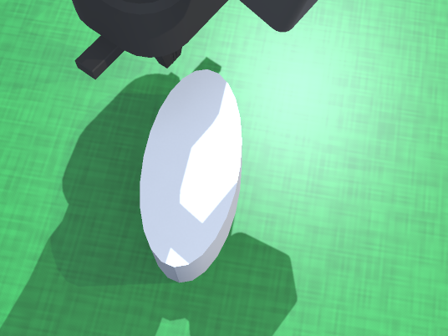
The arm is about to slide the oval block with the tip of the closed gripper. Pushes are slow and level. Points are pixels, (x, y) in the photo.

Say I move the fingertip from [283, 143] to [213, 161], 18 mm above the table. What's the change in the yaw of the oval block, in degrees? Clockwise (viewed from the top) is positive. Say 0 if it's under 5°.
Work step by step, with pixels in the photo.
In the photo, it goes mostly left.
The center of mass is at [193, 173]. Projected to the push's height, it's at [192, 167].
The push's line passes through the center of mass.
Pushing left, through the center of mass, slides it with almost no turn.
Answer: 0
